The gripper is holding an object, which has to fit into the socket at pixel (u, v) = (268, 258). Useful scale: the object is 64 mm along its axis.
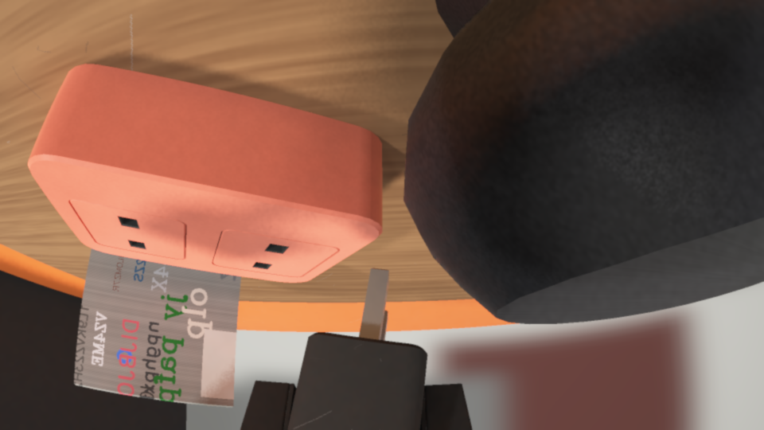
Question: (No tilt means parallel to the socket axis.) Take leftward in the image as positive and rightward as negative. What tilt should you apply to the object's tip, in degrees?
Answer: 10°

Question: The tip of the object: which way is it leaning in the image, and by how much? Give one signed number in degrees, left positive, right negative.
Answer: -10°

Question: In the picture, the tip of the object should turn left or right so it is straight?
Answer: left

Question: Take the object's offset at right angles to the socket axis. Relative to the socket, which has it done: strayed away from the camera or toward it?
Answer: toward

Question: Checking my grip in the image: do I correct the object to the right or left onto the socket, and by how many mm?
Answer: Left, 31.7 mm

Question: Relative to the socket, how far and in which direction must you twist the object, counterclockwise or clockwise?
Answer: Twist it 30° clockwise.

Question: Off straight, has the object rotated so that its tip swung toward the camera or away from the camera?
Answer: Away from the camera

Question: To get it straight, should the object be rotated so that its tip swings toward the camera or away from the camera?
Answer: Toward the camera

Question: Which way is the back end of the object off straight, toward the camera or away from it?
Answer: Toward the camera, by 14°.
